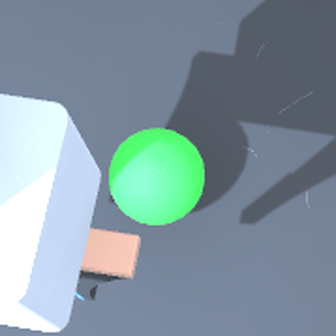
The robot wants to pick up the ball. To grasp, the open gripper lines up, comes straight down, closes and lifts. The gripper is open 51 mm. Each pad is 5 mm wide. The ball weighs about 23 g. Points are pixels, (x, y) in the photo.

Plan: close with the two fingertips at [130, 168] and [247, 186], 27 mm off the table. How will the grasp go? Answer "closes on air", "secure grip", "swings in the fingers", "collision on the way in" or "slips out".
collision on the way in
